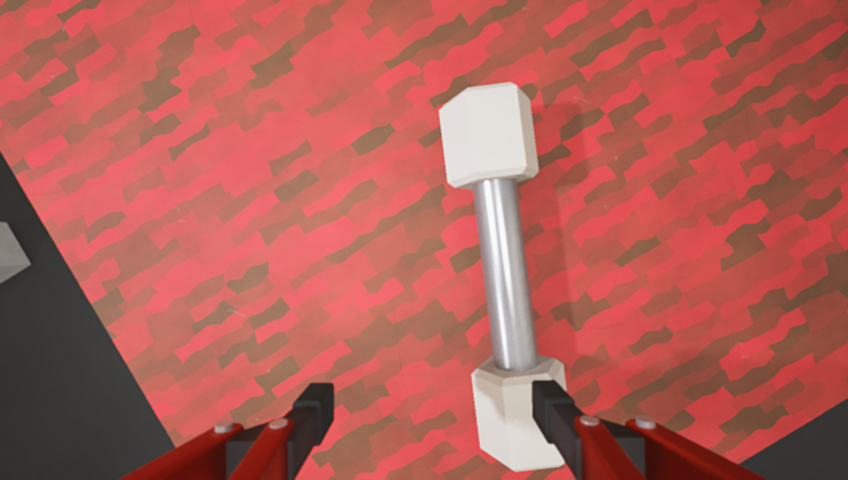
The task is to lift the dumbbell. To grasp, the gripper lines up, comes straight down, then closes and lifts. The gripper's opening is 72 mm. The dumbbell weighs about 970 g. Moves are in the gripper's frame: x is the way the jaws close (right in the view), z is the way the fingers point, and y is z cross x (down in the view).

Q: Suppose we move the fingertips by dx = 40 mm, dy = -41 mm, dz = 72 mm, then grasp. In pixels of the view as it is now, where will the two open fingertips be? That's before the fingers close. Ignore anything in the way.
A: (437, 273) and (566, 271)

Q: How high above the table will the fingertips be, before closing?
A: 18 mm

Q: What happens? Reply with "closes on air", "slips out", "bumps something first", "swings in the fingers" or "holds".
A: holds
